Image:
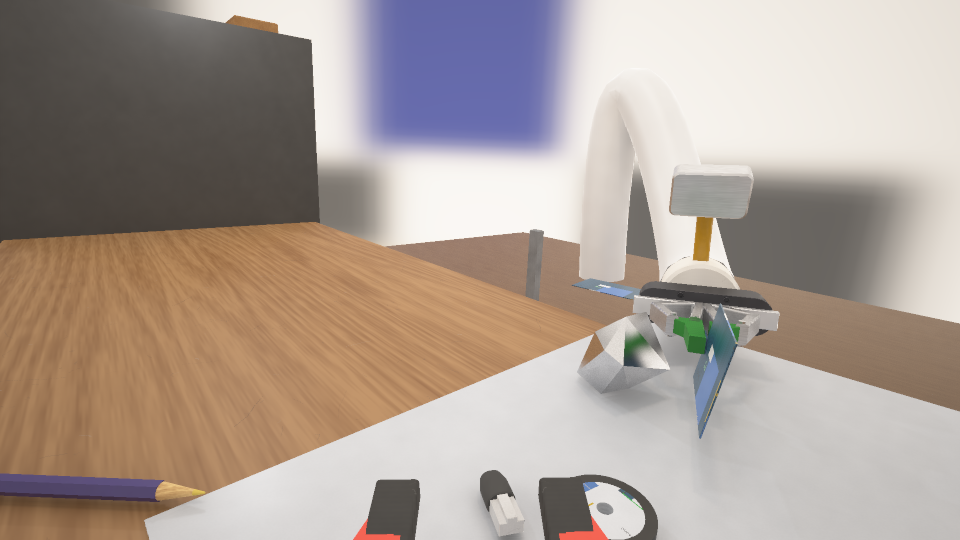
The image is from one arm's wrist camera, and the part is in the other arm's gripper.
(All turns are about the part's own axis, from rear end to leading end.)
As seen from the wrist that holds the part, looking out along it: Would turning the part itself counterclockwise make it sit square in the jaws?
No
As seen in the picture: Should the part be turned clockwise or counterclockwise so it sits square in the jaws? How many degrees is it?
11° counterclockwise
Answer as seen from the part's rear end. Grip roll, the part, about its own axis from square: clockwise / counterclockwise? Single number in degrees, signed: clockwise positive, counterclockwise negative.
-11
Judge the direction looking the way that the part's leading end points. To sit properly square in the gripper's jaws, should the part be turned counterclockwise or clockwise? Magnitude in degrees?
11° clockwise
